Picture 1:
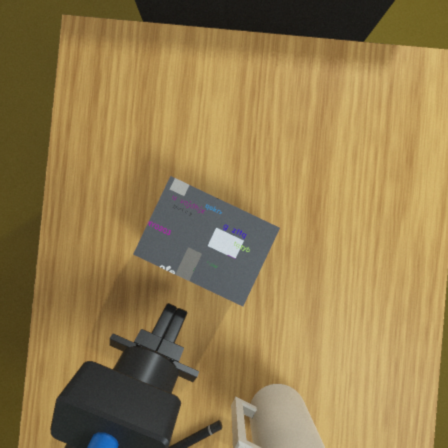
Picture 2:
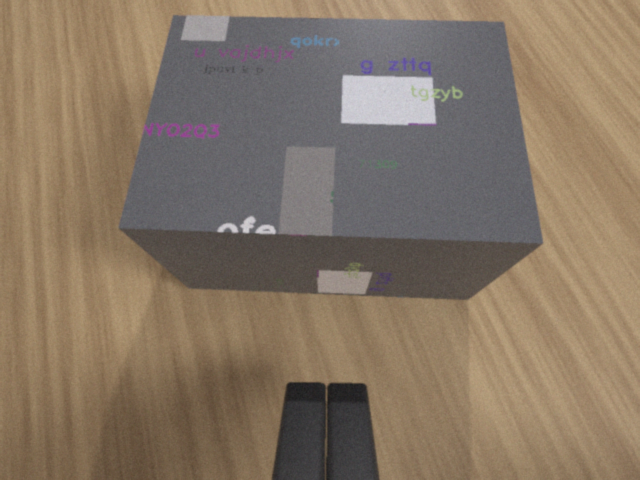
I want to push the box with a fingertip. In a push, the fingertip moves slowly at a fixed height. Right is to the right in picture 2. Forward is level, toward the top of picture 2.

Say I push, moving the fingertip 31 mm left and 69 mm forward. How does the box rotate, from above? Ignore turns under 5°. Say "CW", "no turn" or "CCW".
CW

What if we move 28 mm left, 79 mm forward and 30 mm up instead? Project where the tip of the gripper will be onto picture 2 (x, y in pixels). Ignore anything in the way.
[243, 142]

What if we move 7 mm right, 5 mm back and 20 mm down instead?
[345, 409]

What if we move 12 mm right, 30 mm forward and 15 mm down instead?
[355, 313]

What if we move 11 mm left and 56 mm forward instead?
[298, 238]
